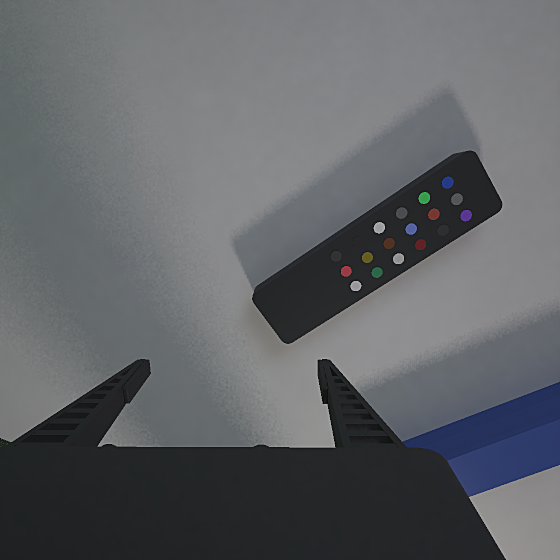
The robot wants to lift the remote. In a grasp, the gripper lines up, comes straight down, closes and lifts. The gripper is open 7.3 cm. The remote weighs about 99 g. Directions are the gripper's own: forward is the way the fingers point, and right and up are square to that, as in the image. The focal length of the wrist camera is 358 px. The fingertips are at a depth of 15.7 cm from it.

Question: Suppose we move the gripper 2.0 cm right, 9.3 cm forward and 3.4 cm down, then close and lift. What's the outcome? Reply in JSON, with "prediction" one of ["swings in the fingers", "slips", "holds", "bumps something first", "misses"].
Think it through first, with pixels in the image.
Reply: Open fingertips: (230, 346) and (332, 346)
Their height above the table: 0.9 cm
Way in: clear.
Between the pads: nothing. They close 0.3 cm to the side of it.
Answer: {"prediction": "misses"}

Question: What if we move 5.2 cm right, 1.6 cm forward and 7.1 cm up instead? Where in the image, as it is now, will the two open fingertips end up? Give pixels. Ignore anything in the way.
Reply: (269, 198) and (439, 197)

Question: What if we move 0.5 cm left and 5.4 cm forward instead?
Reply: (174, 322) and (299, 322)

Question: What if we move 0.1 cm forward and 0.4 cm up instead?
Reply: (151, 357) and (317, 357)

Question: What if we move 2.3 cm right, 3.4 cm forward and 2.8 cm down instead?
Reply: (218, 383) and (352, 383)

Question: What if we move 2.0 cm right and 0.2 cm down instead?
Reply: (195, 371) and (362, 371)

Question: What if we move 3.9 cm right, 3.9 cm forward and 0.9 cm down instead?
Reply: (249, 347) and (382, 347)

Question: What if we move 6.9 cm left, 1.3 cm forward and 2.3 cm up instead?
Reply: (6, 307) and (164, 307)
